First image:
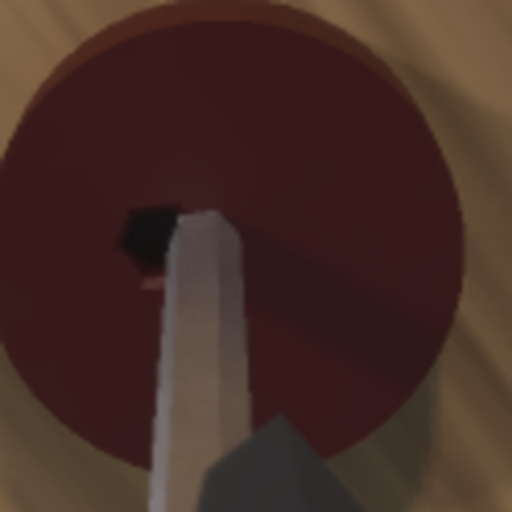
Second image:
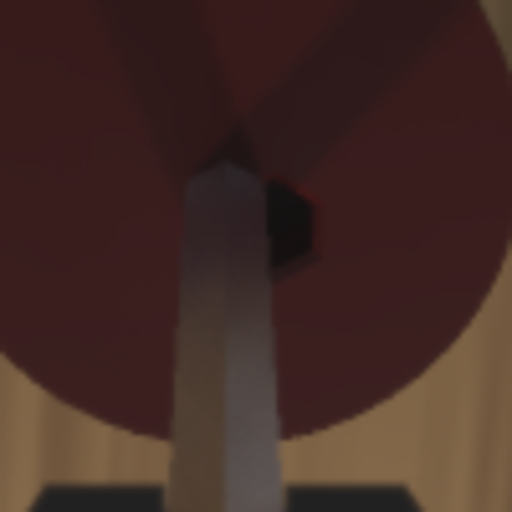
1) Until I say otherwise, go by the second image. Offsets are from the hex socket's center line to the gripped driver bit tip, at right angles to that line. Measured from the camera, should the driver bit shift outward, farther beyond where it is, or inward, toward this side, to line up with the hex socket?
Outward
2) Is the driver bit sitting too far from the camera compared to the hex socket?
No
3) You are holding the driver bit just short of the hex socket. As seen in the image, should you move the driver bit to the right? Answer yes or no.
Yes
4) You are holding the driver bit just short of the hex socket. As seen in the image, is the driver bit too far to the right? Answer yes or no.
No
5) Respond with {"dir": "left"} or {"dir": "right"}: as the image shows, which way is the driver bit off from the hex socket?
{"dir": "left"}
